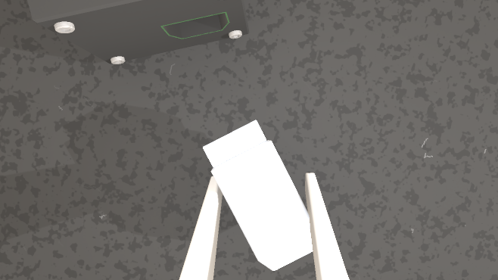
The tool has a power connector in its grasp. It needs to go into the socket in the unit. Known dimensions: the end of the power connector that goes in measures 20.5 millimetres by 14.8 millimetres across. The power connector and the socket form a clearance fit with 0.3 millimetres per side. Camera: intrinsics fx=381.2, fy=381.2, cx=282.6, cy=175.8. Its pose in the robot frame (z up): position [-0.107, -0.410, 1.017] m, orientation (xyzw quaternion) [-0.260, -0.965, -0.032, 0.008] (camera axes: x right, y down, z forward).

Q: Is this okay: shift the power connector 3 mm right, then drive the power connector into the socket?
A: Not yet. That move goes the wrong way. Tilt the power connector's tail end 14° left, pivoting on its tip. Move the power connector 3 mm left. Then slide it straight in.

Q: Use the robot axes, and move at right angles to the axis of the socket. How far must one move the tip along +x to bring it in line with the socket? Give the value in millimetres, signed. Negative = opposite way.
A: +3

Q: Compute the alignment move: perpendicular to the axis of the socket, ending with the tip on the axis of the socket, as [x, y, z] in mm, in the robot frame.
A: [2.7, -0.8, 0.4]

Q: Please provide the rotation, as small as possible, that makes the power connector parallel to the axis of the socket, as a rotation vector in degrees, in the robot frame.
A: [1, 0, -14]

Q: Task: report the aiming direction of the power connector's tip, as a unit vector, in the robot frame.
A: [-0.05, -1.00, 0.01]

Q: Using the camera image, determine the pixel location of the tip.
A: (231,134)

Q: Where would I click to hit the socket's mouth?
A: (198,27)

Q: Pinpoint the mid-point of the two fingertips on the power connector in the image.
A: (263,182)

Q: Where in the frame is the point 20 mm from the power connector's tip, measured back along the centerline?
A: (257,183)

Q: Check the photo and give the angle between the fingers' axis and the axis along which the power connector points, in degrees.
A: 58

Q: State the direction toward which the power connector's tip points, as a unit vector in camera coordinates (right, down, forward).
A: [-0.45, -0.89, -0.08]

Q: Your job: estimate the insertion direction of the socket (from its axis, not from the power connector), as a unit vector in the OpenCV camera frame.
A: [-0.22, -0.97, -0.06]

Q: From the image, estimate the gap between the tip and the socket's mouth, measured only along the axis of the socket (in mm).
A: 39

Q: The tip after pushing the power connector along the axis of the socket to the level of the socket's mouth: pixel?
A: (206,25)

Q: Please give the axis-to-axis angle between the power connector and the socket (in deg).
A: 14
